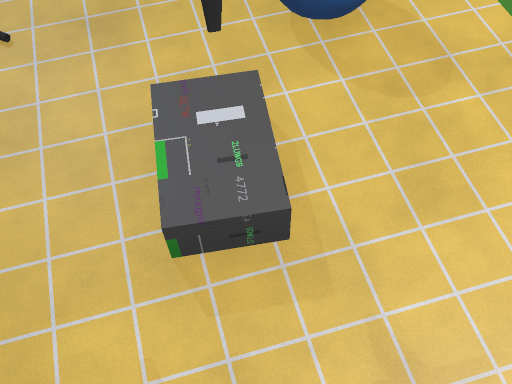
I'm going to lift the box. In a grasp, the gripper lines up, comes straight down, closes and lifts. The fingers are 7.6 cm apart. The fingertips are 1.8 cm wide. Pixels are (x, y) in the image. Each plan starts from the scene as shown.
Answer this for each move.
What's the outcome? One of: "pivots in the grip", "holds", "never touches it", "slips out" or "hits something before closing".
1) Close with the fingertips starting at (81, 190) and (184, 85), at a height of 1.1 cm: slips out
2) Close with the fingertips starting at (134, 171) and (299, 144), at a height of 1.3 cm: holds
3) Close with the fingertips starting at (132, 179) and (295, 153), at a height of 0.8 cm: holds
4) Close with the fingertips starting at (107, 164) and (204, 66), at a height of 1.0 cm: slips out
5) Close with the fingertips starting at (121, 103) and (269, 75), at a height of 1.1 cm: slips out
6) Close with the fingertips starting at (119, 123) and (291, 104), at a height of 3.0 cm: never touches it
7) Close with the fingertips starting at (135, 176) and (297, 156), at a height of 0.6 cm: holds
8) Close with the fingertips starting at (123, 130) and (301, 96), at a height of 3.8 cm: never touches it
